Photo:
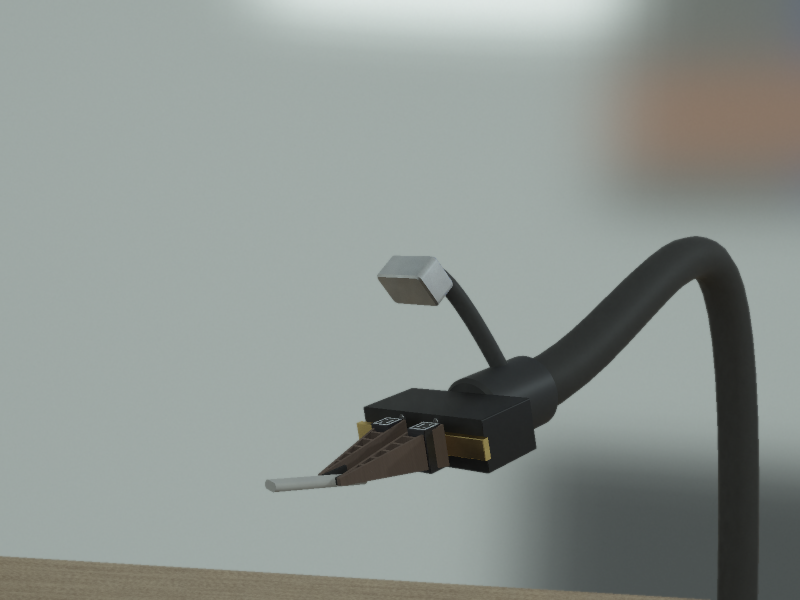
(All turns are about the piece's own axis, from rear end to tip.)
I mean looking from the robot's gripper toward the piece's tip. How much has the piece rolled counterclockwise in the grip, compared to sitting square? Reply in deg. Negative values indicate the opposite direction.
12
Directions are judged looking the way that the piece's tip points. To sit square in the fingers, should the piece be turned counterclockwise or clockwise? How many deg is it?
12 degrees clockwise
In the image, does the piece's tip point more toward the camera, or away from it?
Toward
